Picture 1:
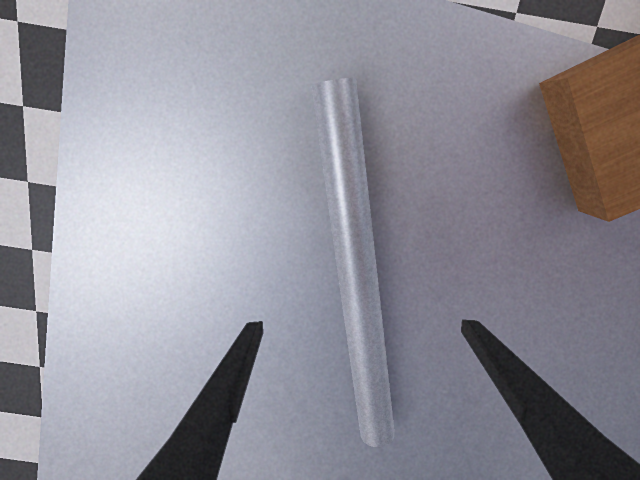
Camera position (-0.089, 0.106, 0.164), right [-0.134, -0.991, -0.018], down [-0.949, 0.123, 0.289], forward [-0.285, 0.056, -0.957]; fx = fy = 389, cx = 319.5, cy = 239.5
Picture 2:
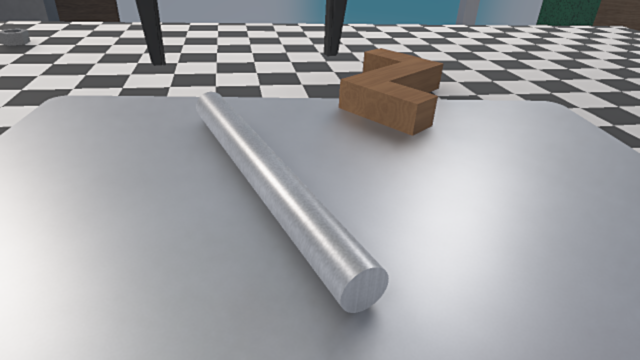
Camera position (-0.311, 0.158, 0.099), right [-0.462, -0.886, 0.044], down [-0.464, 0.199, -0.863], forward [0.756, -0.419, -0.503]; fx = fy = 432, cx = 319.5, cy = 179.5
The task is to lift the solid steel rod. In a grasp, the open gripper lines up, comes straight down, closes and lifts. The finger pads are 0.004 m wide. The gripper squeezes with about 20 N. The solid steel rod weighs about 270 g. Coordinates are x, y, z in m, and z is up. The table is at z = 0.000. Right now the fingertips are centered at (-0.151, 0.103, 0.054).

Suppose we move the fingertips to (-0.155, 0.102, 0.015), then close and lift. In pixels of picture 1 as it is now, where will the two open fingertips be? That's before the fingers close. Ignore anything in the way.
(283, 287) and (433, 286)

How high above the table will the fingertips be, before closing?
0.015 m

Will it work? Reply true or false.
false
